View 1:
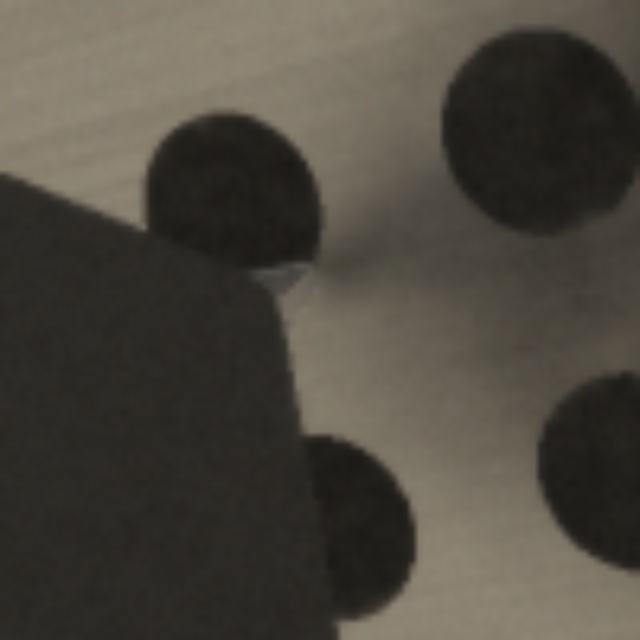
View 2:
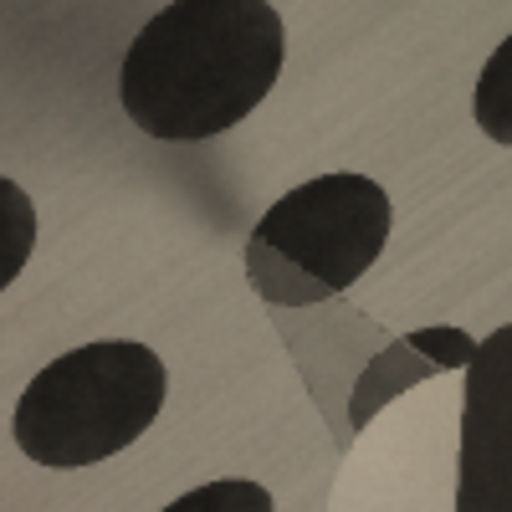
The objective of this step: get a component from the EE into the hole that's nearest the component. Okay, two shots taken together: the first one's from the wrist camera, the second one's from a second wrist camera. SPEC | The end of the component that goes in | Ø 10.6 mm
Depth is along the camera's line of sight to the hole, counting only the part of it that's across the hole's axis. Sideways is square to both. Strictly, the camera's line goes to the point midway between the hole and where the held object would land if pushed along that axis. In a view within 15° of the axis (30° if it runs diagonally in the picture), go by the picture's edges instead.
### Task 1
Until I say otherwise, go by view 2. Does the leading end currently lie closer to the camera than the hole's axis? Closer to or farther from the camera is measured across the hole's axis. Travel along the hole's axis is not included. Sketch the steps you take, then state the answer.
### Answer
View 2: leading end at (252, 250), hole at (319, 240)
View 1: leading end at (307, 279), hole at (230, 209)
Let g be the gap along the axis, d the offset away from view 2's camera, and s the offset to the right in view 2
s ≈ -4.2 mm
In view 2 it looks -2.3 mm out along the axis: 0.74 g + 0.67 d + 0.01 s = -2.3
In view 1 it looks 5.6 mm across the axis (down is positive): -0.99 d - 0.14 s = 5.6
Solving: g = 1.5 mm, d = -5.1 mm
=> yes
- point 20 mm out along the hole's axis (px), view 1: (70, 286)
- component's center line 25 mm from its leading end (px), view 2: (436, 464)
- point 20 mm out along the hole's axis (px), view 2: (455, 415)
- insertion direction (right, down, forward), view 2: [-0.51, -0.65, 0.56]
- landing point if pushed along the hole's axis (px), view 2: (242, 237)
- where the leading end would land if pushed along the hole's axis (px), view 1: (318, 273)
